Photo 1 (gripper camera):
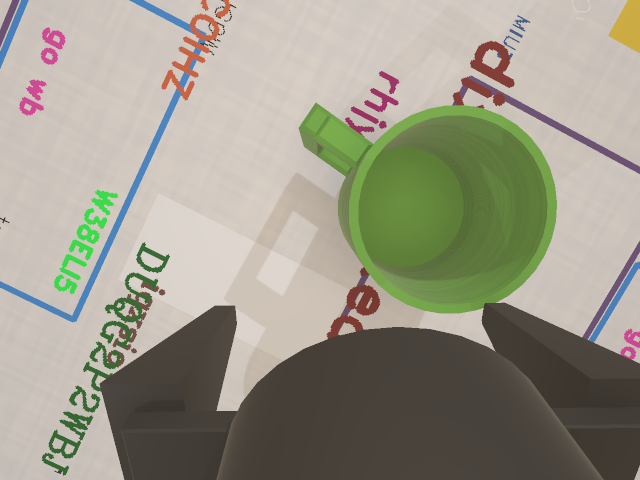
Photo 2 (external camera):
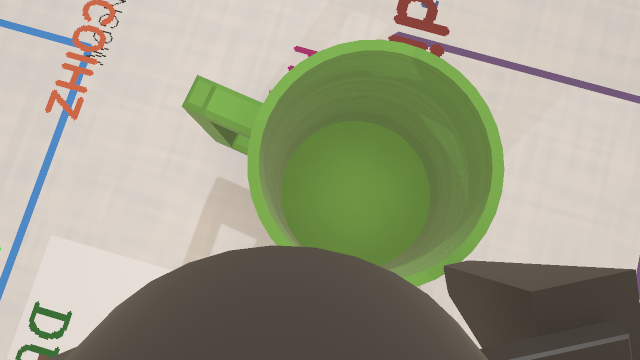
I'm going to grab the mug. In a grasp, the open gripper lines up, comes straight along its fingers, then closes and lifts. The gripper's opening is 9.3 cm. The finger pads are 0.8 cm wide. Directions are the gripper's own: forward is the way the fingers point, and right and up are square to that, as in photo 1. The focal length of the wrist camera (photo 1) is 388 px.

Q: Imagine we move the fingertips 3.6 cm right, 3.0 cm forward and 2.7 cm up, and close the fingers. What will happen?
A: It's held firmly, and lifts cleanly.

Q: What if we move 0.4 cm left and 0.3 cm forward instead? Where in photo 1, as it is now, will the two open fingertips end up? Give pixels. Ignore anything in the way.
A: (228, 310) and (470, 308)

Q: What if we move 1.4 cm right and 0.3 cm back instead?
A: (273, 318) and (524, 316)

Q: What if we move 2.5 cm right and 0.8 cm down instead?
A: (303, 331) and (545, 329)

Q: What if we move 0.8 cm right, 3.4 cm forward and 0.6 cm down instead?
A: (269, 286) and (469, 284)
